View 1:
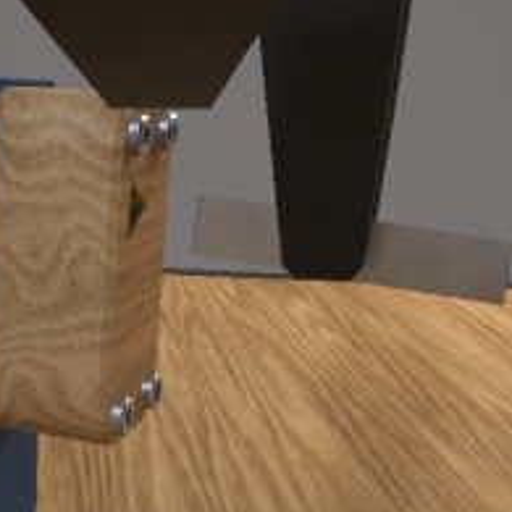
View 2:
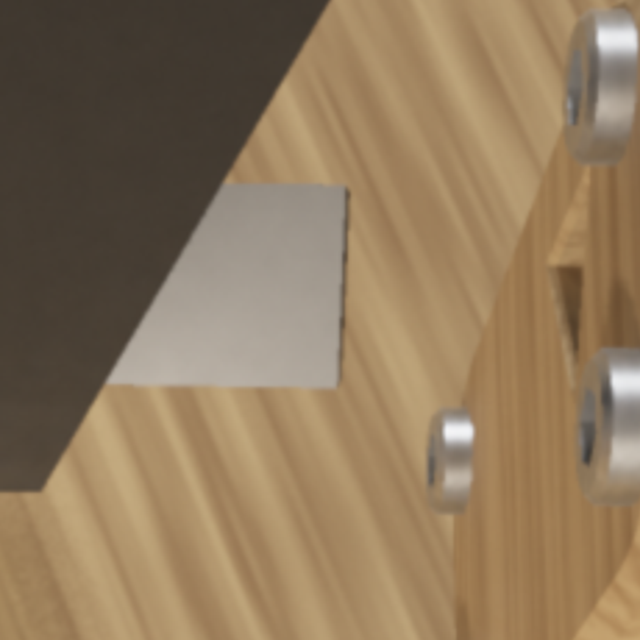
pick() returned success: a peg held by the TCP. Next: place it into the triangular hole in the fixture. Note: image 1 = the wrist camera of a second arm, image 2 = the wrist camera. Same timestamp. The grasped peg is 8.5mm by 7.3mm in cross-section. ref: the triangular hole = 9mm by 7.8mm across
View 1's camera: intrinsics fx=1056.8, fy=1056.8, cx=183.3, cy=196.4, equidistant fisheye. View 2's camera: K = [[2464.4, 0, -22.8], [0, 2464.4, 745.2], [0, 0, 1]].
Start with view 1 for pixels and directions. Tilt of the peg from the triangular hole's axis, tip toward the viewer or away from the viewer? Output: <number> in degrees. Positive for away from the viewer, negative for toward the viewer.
1.3

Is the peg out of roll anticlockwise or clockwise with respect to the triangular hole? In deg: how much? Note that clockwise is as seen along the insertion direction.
0.0°

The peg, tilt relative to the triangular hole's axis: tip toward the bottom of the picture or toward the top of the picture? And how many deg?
Up, 3.0°
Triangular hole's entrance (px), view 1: [135, 210]
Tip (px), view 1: [200, 222]
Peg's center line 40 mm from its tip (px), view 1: [488, 268]
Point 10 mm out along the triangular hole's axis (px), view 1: [204, 218]
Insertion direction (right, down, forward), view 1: [-0.96, -0.10, 0.26]
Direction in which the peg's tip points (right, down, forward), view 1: [-0.95, -0.15, 0.28]
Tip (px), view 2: [344, 282]
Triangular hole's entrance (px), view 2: [569, 276]
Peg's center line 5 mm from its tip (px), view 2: [227, 280]
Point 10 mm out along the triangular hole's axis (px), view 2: [333, 274]
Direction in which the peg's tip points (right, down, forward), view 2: [0.99, 0.03, -0.10]
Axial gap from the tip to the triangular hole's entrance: 9 mm
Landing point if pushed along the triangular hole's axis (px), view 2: [566, 283]
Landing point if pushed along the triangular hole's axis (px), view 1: [135, 215]
